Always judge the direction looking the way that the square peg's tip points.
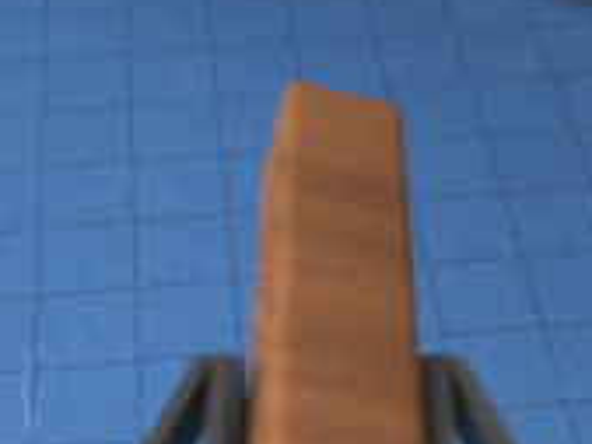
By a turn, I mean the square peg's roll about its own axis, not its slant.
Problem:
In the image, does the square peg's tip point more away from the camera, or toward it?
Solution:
Away

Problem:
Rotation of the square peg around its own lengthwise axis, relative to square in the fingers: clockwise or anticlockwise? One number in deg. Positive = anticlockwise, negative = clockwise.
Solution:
-15
